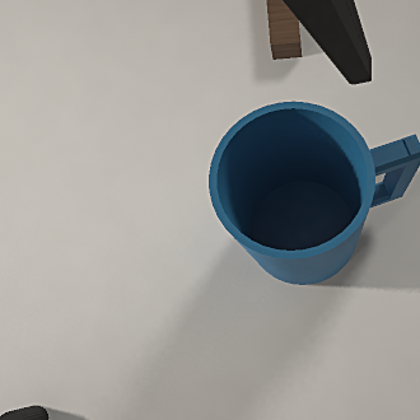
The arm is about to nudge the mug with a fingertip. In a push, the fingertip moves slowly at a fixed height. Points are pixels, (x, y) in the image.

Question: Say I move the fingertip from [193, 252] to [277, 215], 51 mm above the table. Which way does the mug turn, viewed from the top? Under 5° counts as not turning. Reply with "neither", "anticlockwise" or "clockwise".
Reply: neither
